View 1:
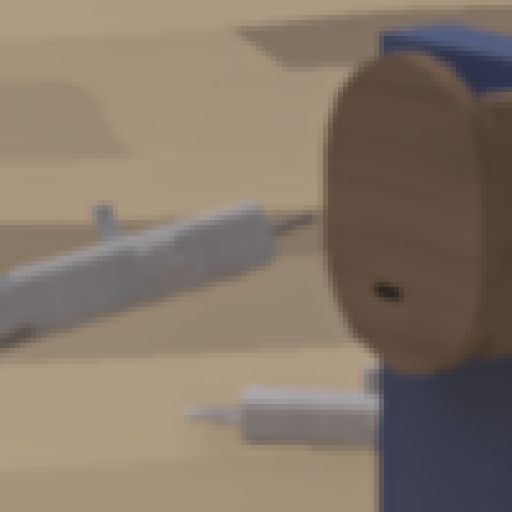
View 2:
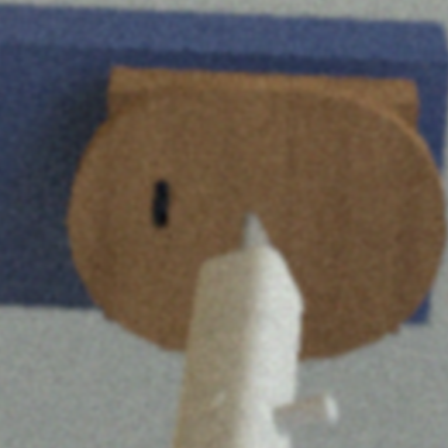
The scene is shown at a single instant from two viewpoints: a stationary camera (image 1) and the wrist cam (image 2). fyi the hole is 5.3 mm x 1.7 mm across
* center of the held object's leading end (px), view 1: (301, 222)
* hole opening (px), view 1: (387, 292)
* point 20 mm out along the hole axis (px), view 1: (247, 315)
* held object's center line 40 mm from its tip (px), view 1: (40, 302)
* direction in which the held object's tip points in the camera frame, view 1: [0.68, -0.16, 0.71]
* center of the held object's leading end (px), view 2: (257, 232)
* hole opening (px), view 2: (161, 204)
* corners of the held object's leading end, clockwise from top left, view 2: (240, 213), (253, 209), (273, 250), (260, 254)
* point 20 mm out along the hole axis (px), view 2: (153, 309)
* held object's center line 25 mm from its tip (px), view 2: (235, 413)
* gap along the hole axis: 10 mm
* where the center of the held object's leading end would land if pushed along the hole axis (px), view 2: (256, 181)
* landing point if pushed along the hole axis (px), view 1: (372, 211)

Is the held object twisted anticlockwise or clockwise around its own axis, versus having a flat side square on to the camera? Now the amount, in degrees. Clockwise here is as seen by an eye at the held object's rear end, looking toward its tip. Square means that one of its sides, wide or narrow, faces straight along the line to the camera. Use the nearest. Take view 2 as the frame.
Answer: anticlockwise, 28 degrees

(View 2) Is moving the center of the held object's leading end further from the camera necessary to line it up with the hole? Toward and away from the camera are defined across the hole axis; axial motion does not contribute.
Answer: yes

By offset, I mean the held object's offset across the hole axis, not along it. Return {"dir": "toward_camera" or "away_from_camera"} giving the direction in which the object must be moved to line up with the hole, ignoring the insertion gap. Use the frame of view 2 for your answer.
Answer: {"dir": "away_from_camera"}

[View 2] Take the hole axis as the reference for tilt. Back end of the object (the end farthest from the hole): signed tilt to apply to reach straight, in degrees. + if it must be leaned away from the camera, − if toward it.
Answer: -8°

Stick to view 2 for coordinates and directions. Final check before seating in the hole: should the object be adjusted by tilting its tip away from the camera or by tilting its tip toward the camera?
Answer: It should be adjusted by tilting its tip 8° away from the camera.

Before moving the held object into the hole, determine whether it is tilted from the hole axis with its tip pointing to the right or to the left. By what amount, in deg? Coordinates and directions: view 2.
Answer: right, 4 degrees

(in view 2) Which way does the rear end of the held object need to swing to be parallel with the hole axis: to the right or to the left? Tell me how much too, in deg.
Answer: right, 4 degrees

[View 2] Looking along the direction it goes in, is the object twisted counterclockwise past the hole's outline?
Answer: Yes.

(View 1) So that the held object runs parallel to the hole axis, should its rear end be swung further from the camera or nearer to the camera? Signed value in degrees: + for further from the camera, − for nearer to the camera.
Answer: 6

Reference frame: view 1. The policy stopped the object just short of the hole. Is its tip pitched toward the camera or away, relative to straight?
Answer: Its tip is pitched away from the camera.
